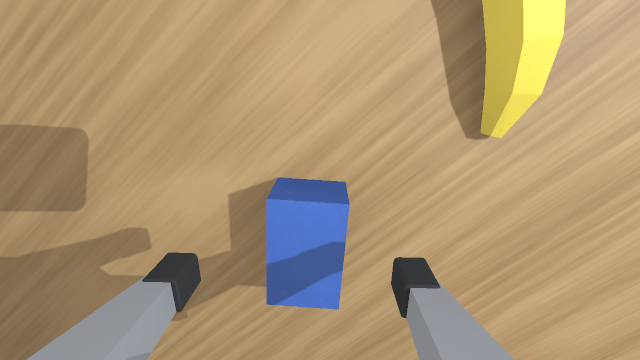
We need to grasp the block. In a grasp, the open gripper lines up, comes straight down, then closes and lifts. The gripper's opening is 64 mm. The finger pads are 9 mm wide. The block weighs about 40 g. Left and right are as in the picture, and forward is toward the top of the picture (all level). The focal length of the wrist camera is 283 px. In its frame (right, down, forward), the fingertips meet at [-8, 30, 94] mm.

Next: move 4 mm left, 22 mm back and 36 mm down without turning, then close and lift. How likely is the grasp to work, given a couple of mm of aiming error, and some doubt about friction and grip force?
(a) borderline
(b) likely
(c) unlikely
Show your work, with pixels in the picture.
Open fingertips: [230, 260] and [363, 263]
Their height above the table: 13 mm
Way in: clear.
The fingers overlap it by 13 mm from their tips.
Width at the pads: 33 mm
Once gripped, the pads press on it about 5° from head-on.
Weight: about 40 g
Center of mass: [307, 241], 11 mm horizontally from the middle of where it's gripped
The pads can hold that.
Answer: b

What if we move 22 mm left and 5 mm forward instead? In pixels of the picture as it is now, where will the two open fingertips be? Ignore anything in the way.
[131, 253] and [324, 257]
